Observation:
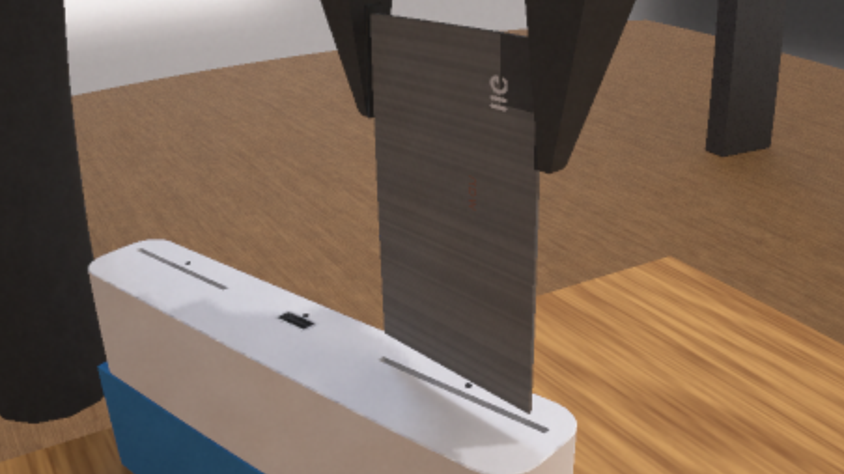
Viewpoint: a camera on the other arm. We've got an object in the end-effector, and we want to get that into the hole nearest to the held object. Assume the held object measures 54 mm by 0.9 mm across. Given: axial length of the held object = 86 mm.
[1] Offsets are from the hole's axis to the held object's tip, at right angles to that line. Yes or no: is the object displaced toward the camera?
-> Yes
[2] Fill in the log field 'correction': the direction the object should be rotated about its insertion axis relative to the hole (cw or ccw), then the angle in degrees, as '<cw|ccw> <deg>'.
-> ccw 8
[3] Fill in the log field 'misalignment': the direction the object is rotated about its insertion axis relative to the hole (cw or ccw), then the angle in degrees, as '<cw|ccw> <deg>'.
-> cw 8
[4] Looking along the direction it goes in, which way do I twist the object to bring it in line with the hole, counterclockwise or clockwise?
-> Twist it 8° counterclockwise.
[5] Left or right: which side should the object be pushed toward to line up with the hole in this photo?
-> right
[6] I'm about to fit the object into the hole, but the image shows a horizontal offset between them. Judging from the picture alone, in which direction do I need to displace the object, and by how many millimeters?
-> Right, 1.6 mm.
